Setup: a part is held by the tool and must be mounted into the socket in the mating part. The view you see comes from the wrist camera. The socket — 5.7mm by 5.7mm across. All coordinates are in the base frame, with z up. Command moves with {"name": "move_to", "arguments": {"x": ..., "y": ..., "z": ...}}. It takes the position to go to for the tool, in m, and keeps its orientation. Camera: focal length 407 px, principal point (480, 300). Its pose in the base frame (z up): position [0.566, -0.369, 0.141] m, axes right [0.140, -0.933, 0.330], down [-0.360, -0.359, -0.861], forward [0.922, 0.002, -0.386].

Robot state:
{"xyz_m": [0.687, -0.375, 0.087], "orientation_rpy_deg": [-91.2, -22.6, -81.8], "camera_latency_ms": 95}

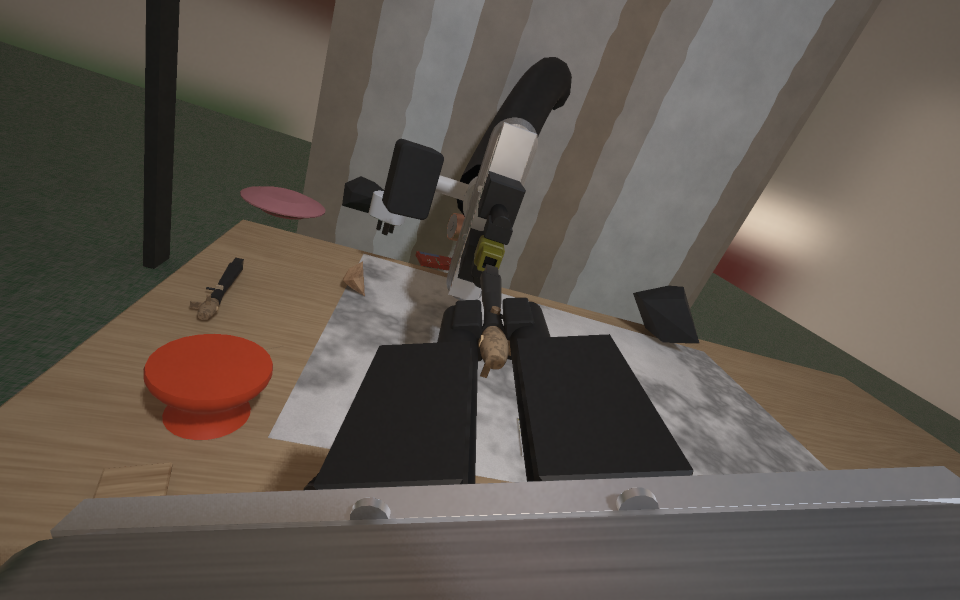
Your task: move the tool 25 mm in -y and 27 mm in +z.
{"name": "move_to", "arguments": {"x": 0.687, "y": -0.400, "z": 0.114}}

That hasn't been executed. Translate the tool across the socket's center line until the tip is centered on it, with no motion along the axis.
{"name": "move_to", "arguments": {"x": 0.687, "y": -0.375, "z": 0.087}}
